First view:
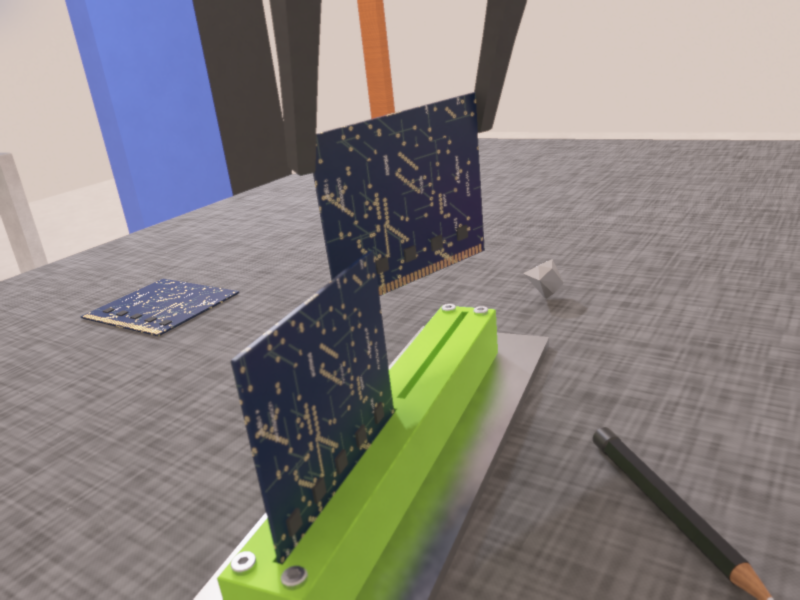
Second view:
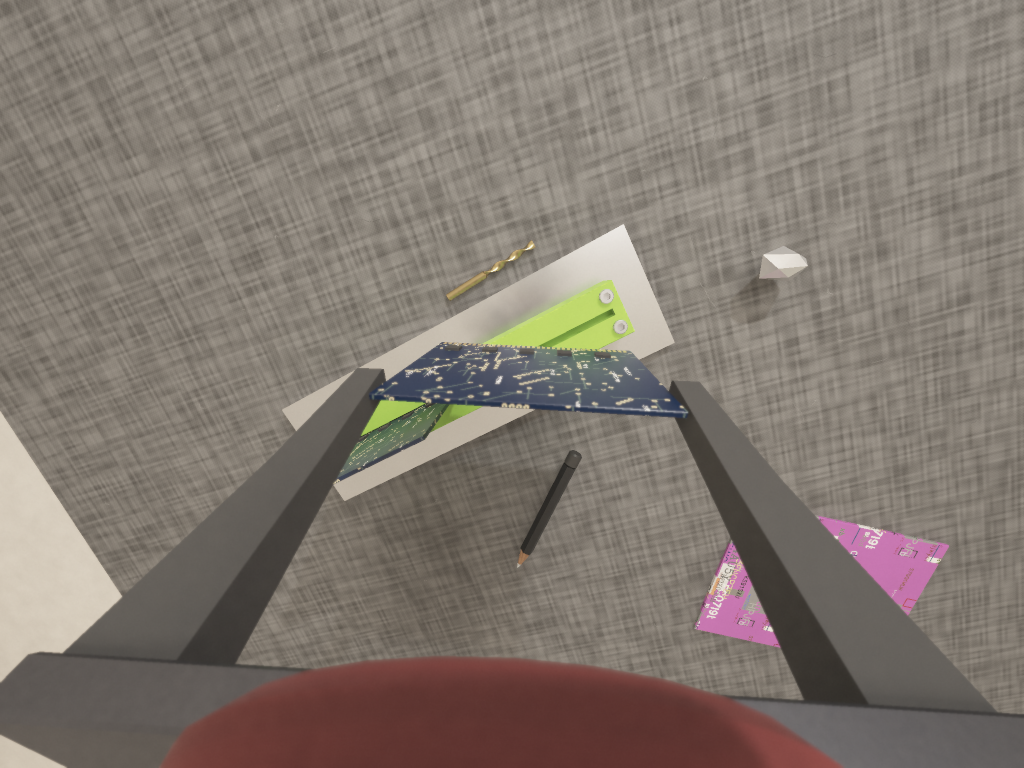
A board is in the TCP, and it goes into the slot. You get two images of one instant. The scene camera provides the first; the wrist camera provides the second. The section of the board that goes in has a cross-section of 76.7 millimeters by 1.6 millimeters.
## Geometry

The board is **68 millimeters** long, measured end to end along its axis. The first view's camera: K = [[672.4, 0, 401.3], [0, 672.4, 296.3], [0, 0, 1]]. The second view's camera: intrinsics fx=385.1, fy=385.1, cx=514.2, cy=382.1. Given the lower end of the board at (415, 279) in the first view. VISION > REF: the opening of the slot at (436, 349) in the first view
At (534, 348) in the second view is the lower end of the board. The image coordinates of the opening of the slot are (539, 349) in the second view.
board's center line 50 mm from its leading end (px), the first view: (402, 160)
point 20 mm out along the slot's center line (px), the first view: (432, 307)
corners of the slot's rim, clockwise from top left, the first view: (461, 311), (469, 311), (404, 398), (396, 397)
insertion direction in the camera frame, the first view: [0.11, 0.92, 0.39]
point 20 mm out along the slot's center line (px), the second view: (540, 356)
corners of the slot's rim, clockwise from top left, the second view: (468, 381), (612, 308), (615, 314), (472, 387)
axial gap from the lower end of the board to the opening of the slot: 3.17 cm
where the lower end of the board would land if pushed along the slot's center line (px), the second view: (534, 337)
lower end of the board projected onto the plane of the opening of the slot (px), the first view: (423, 348)
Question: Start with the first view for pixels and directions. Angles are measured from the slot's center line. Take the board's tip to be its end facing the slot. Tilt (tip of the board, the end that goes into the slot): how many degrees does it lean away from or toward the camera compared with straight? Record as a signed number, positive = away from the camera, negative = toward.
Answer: 3°
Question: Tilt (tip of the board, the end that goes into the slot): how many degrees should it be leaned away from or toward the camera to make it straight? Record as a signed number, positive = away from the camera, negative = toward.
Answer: -3°
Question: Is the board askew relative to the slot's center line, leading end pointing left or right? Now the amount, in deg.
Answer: 0 degrees
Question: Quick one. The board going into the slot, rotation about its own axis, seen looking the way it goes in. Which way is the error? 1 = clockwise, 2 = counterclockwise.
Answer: 1
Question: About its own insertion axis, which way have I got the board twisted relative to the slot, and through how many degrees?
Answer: Clockwise, through 30 degrees.
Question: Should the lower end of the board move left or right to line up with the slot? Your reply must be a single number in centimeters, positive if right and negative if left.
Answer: 0.57
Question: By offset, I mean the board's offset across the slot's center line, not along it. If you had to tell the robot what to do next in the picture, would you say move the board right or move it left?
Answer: I'd say move it right.
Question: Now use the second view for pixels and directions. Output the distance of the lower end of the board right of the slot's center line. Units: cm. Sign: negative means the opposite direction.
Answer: -0.28
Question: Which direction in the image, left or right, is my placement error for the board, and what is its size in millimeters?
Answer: Left, 2.8 mm
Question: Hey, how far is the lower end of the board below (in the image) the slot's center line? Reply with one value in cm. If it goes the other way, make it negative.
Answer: -0.57
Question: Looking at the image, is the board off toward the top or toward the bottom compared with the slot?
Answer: It's off toward the top of the image.
